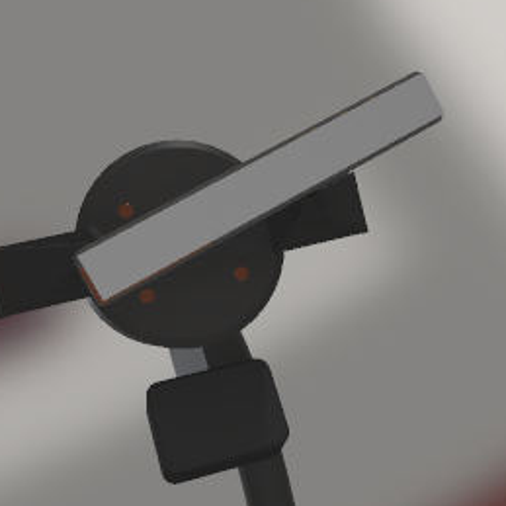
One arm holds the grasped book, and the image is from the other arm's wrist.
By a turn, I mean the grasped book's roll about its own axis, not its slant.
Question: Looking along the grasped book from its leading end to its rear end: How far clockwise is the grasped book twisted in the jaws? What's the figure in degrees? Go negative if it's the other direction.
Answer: -15.8
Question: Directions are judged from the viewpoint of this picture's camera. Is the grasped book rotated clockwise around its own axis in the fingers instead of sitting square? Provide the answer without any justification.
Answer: No
